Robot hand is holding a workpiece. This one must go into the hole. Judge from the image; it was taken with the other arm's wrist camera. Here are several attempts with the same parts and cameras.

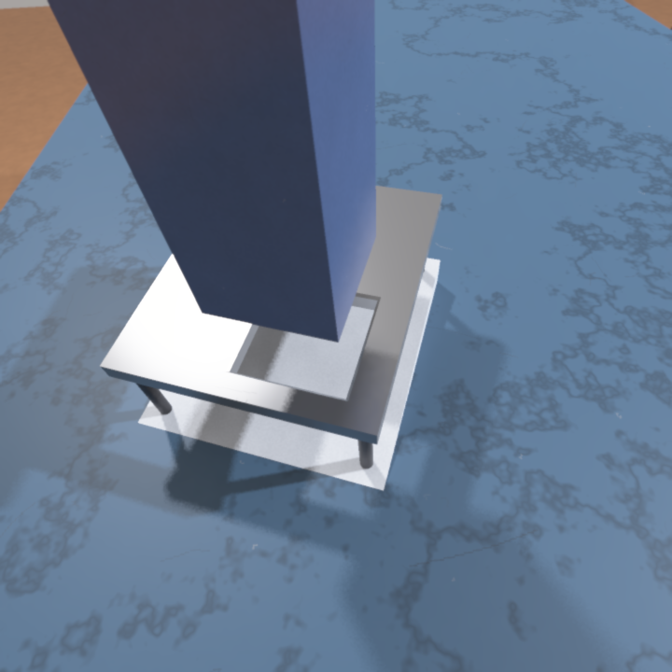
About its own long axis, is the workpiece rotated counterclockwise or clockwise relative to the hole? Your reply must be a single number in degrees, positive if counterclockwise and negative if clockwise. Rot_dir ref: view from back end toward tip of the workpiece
0
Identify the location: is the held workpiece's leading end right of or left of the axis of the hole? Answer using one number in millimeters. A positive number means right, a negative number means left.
0.0
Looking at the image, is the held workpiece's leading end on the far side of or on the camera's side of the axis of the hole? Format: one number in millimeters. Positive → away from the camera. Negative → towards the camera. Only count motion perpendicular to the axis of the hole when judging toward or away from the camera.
0.0
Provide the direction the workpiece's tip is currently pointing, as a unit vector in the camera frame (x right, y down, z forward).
[0.07, 0.56, 0.82]

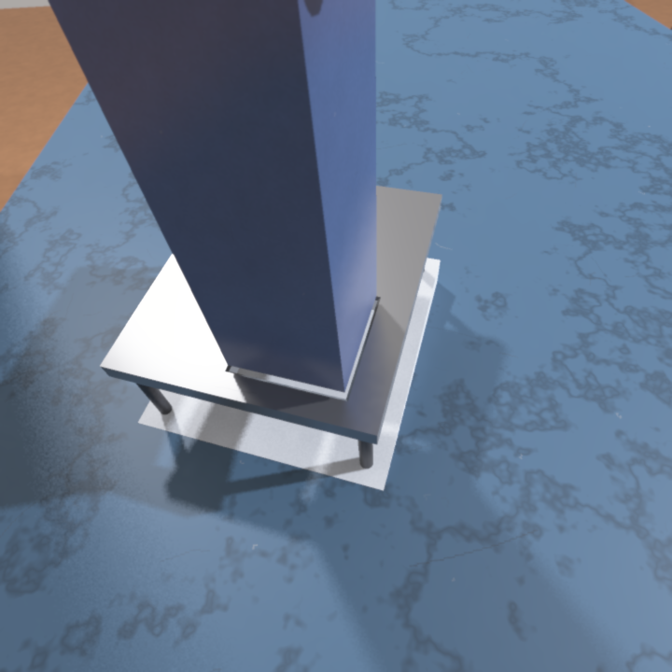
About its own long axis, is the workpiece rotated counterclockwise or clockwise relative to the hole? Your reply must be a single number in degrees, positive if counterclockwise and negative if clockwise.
0
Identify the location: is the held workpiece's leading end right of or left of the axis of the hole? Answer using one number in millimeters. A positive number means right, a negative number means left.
0.0
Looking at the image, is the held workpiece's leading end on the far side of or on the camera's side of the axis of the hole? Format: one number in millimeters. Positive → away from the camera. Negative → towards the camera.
-0.1
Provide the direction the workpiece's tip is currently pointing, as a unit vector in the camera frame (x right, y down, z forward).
[0.07, 0.56, 0.82]

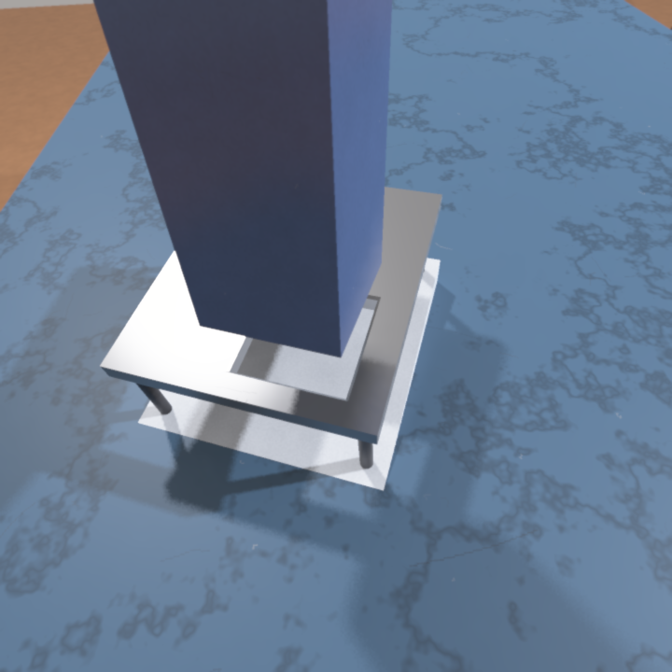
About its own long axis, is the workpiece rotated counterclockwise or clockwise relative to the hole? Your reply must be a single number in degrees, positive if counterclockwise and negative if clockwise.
-1
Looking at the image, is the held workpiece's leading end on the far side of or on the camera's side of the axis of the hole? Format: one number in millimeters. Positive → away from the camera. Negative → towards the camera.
-6.6
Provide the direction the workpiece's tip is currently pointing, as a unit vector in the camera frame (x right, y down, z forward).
[0.03, 0.70, 0.71]
